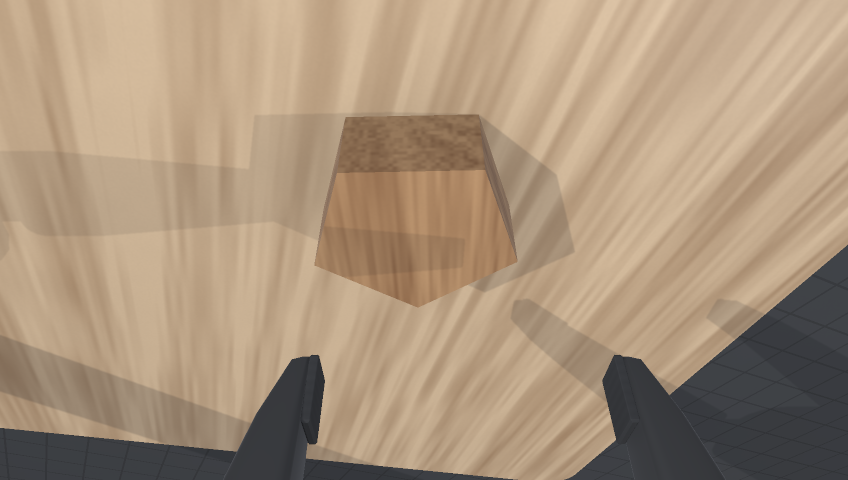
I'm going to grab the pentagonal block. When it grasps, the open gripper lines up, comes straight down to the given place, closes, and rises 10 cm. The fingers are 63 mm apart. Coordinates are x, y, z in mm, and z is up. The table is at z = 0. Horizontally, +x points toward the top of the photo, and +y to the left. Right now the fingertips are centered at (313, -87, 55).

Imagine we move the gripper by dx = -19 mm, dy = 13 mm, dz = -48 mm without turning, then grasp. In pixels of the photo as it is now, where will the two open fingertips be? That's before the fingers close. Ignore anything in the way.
(305, 261) and (514, 261)

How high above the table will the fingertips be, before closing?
8 mm

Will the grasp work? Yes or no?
No

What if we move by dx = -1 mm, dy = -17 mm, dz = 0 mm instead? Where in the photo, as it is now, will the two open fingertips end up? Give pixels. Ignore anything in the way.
(400, 369) and (682, 369)

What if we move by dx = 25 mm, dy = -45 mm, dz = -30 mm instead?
(525, 191) and (803, 191)

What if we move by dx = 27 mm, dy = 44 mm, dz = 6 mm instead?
(52, 318) and (402, 318)

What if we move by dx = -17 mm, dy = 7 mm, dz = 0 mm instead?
(301, 403) and (561, 403)

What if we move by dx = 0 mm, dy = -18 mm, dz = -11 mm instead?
(406, 325) and (675, 325)

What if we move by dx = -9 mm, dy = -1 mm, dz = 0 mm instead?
(329, 387) and (600, 387)
